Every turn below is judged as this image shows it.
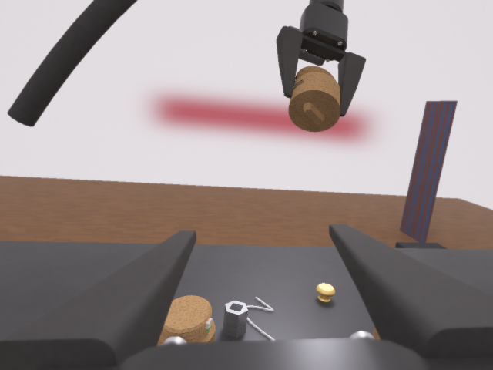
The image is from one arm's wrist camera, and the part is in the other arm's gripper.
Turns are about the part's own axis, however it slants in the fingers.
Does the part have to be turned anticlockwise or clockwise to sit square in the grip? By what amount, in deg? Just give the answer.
23.5 degrees anticlockwise

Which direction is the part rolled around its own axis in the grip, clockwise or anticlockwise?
clockwise

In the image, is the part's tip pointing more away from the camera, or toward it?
toward
